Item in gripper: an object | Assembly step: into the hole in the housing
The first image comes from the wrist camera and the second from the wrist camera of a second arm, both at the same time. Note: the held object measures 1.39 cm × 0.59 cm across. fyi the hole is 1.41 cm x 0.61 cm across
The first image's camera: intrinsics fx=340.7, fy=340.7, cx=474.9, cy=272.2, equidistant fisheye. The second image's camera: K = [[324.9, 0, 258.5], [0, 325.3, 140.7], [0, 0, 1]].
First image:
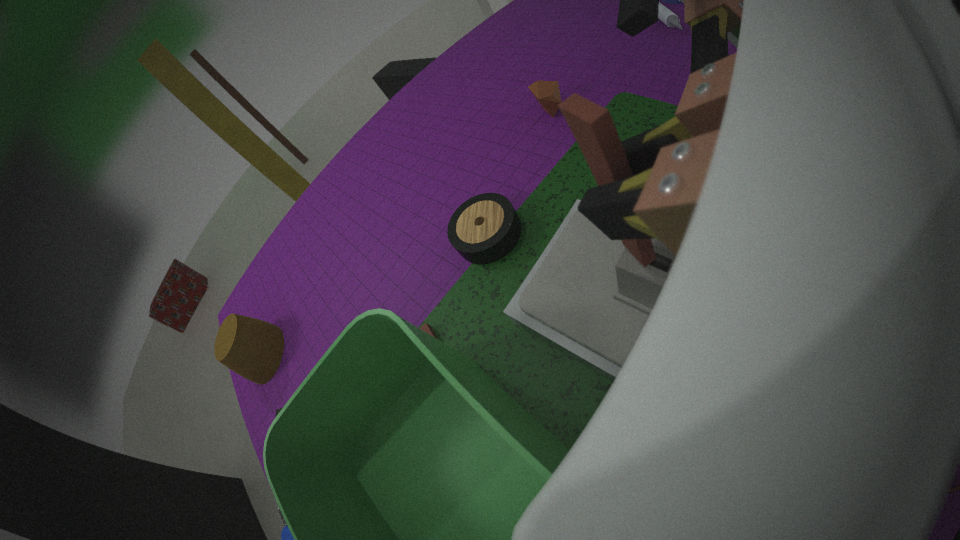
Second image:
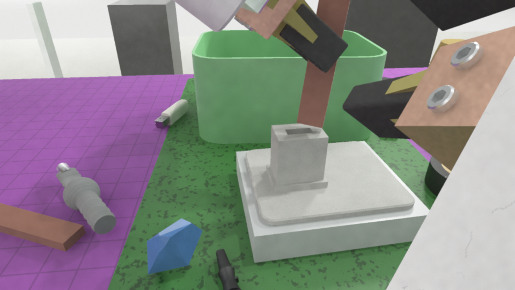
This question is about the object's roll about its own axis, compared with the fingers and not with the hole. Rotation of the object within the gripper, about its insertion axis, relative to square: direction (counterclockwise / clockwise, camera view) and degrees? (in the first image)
clockwise, 26°
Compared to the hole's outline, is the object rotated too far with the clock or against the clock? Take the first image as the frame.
with
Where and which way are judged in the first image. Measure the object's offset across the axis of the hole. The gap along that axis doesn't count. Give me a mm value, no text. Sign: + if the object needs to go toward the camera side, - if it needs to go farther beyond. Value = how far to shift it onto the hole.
1.5
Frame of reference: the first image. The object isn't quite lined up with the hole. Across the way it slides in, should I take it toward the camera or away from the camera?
toward
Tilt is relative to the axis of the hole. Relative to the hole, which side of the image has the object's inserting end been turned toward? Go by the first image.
Right
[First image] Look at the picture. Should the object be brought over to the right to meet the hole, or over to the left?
right
